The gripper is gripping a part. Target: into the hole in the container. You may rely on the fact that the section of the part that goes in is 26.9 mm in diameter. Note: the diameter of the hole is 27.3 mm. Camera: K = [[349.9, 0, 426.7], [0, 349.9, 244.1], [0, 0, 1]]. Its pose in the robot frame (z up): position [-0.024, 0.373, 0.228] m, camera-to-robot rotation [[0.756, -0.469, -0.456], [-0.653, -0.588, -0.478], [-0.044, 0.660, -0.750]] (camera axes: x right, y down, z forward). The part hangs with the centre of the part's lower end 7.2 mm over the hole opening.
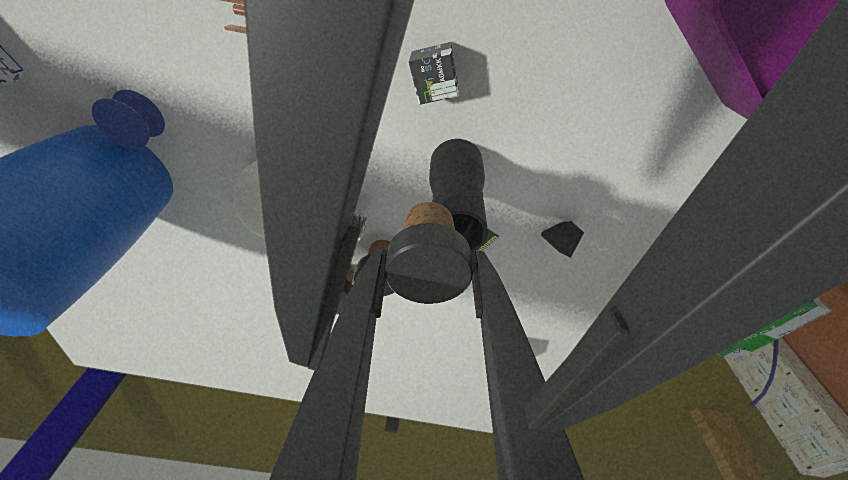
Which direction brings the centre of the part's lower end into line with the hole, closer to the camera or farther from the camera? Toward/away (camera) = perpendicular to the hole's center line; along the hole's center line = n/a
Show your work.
Leading end at (429, 221), hole at (459, 234)
Gap along the axis ≈ 7.2 mm
Pushed straight in, it lands at (429, 213)
Its miss has a component of 20.7 px closer to the camera
Scale that way ≈ 1.48 px/mm
Offset = 20.7 / 1.48 = 14.0 mm
So: Farther
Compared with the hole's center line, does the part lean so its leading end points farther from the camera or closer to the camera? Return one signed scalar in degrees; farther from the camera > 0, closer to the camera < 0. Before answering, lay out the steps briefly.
Leading end at (429, 221)
30 mm back along its center line: (428, 263)
If it were straight, that would be at (426, 263)
The difference has a component of 0.1 px farther from the camera
At about 1.62 px/mm, that's 0.1 / 1.62 = 0.1 mm
Its back end leans asin(0.1 / 30) = 0° that way
So: 0
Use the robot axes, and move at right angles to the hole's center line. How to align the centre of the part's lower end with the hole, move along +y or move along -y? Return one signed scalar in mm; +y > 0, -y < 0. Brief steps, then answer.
Move right ≈ 15.7 mm, along [0.77, -0.63, 0.00]
Move farther from the camera ≈ 14.0 mm, along [-0.63, -0.77, 0.00]
y: 15.7 × -0.63 + 14.0 × -0.77 = -20.7 mm
So: -20.7
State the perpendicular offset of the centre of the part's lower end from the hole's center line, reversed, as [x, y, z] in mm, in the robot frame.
[3.2, -20.8, 0.0]
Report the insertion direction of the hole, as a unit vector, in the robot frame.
[0.00, 0.00, -1.00]
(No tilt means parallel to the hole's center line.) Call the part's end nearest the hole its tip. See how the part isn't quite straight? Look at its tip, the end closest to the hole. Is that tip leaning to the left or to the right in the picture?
Left
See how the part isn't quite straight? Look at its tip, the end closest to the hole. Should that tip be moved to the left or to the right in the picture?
Right
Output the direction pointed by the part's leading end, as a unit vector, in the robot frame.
[-0.03, 0.02, -1.00]
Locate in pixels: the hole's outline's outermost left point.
(434, 233)
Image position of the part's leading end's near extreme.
(428, 202)
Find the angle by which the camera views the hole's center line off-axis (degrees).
40°
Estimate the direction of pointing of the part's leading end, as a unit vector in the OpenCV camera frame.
[0.01, -0.66, 0.75]
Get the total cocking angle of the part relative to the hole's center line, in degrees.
2°
